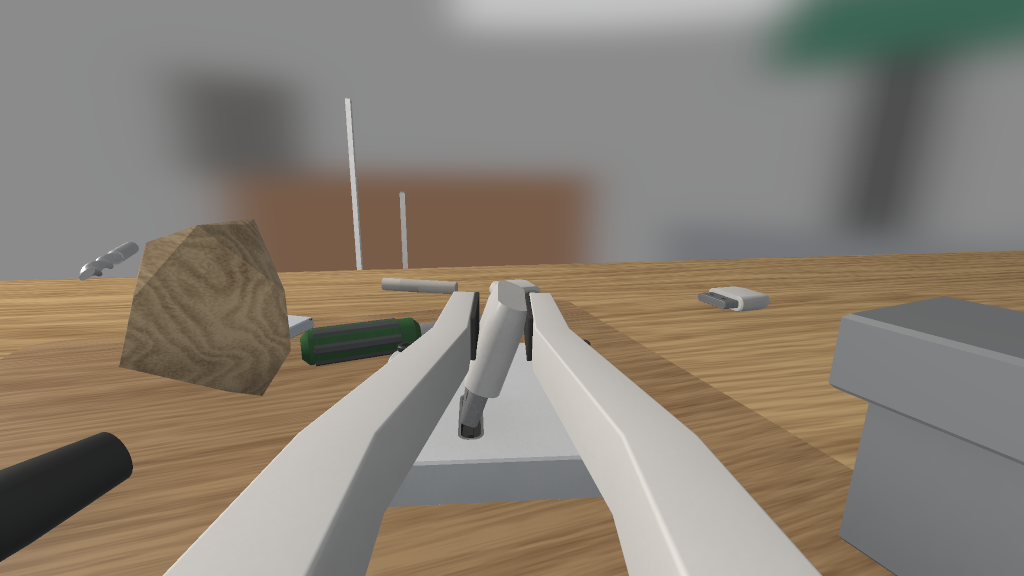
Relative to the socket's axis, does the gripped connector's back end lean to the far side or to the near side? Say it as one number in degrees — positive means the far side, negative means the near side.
-3
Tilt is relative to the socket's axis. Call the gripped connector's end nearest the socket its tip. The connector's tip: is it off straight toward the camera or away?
Away, by 3°.
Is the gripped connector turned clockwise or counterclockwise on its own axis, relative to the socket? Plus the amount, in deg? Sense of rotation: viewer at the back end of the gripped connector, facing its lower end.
Clockwise, 3°
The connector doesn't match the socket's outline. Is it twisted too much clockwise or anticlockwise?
clockwise
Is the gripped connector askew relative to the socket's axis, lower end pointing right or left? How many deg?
Left, 19°
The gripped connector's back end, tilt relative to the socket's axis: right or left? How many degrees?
Right, 19°
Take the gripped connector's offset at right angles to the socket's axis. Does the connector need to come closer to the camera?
No.
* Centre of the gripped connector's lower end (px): x=471, y=403
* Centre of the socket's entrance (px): x=471, y=414
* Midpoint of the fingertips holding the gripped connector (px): x=501, y=311
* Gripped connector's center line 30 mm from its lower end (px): x=505, y=310
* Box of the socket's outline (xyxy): [460, 394, 481, 438]
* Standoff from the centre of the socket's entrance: 5 mm
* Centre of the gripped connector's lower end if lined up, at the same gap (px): x=470, y=400
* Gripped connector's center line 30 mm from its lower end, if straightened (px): x=470, y=304
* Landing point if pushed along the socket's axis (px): x=471, y=417
